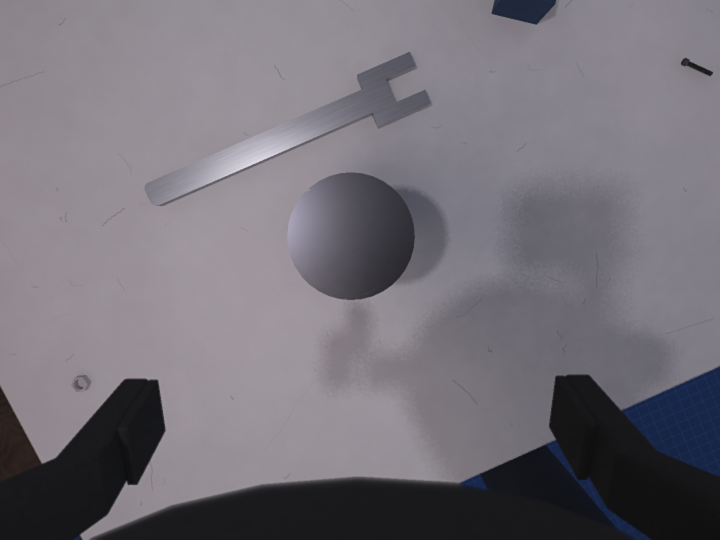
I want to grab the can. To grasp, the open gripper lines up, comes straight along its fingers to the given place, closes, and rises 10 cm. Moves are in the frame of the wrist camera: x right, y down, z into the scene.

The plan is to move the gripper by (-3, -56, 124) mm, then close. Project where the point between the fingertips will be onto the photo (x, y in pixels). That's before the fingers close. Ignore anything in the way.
(351, 211)

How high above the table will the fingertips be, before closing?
115 mm

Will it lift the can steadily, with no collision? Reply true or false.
true

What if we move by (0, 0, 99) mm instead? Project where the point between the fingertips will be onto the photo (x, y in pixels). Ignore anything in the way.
(358, 343)

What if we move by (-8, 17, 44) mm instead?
(333, 424)

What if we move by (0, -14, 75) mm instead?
(358, 314)
